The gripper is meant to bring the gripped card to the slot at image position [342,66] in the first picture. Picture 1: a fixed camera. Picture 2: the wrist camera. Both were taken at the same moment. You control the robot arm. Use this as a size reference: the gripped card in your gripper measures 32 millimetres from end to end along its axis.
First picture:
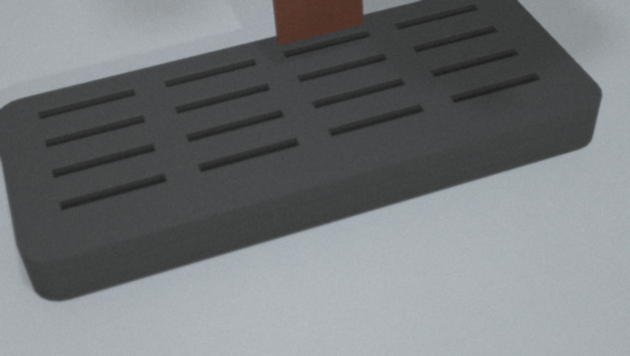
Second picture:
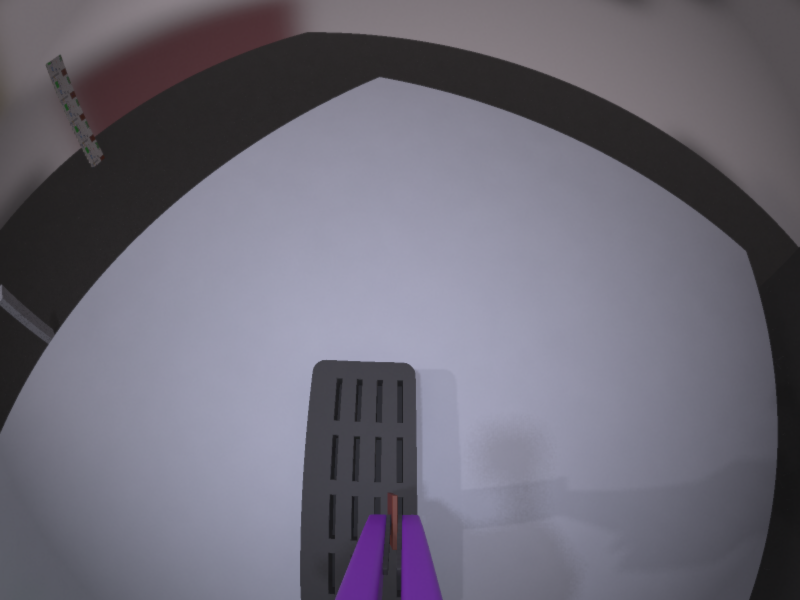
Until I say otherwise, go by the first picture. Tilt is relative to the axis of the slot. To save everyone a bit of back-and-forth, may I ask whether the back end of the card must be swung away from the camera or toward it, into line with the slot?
Toward
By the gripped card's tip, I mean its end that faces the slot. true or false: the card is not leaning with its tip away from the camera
true
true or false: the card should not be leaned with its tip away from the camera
false
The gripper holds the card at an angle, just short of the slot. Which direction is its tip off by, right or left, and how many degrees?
Right, 2 degrees
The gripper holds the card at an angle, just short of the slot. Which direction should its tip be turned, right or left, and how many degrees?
Left, 2 degrees
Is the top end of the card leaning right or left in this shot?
Left.
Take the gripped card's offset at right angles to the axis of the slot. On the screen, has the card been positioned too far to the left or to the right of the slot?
It has been positioned too far to the left.
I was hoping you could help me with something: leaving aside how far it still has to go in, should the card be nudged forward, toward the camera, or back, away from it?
forward
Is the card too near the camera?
No
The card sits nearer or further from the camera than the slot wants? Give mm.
Further, 5 mm.
